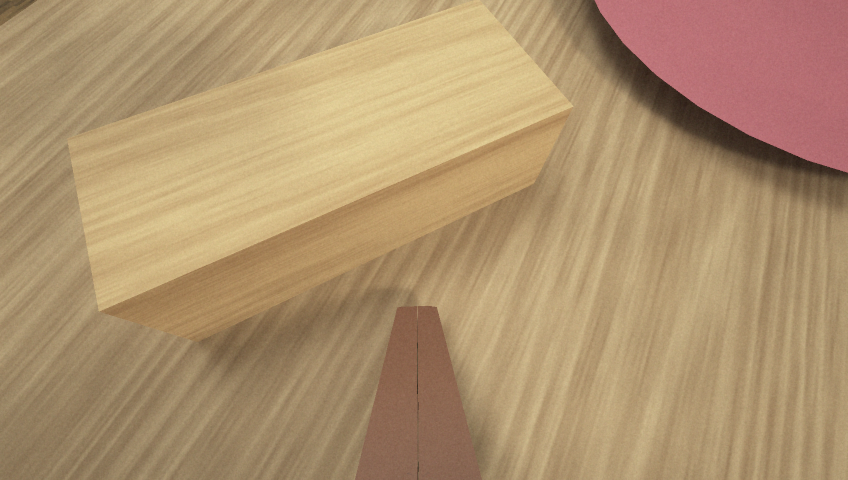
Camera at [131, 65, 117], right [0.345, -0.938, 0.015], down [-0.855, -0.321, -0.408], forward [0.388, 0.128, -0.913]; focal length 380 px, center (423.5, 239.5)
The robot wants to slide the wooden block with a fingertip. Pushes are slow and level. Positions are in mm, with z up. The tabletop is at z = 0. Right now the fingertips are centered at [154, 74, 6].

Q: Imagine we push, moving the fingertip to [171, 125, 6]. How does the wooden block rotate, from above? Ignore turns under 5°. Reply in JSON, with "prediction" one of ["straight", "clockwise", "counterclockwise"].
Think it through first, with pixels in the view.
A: The push goes from [417, 315] to [290, 214].
In the view, it goes mostly left.
The center of mass is at [342, 165]. Projected to the push's height, it's at [349, 188].
The push's line passes below the center of mass.
Pushing left, below the center of mass, turns it clockwise.
Answer: {"prediction": "clockwise"}

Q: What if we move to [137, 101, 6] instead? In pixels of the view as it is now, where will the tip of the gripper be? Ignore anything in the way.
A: [309, 341]
